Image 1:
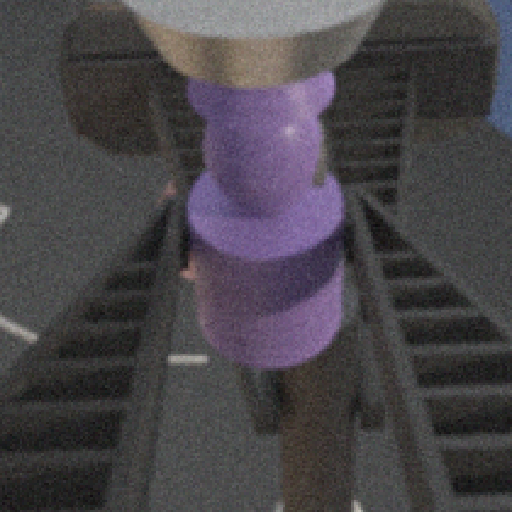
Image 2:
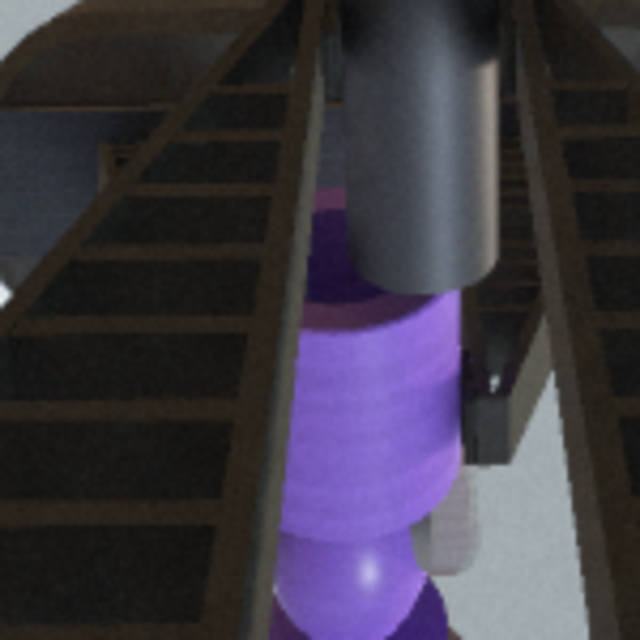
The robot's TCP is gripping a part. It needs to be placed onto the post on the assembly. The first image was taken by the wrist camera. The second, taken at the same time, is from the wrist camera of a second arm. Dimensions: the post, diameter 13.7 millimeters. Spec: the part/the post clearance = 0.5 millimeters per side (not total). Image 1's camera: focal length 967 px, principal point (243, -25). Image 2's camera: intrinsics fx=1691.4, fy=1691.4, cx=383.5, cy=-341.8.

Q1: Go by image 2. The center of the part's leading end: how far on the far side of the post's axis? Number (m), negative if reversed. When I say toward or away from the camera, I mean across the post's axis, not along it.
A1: 0.0050
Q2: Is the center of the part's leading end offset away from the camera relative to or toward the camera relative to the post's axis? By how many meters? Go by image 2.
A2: 0.0050 m away
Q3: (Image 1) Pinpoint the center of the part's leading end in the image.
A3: (269, 308)
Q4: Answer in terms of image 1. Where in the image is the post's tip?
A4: (316, 300)
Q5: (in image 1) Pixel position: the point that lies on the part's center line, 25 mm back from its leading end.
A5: (264, 188)
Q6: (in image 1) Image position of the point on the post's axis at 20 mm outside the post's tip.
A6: (316, 206)
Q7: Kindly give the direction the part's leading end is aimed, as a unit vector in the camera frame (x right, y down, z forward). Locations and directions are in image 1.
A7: [0.04, 0.87, 0.49]
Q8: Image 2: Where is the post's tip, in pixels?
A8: (422, 249)
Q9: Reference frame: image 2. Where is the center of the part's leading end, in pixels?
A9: (339, 254)
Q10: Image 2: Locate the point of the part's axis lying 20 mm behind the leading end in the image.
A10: (344, 430)
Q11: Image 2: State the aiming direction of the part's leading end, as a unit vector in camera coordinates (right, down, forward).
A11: [-0.02, -0.96, -0.27]
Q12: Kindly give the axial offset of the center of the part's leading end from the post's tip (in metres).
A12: 0.0037
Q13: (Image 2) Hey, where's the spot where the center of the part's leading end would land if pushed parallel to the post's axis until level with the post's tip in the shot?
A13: (338, 220)
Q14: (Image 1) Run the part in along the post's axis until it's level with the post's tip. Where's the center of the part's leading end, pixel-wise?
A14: (270, 325)
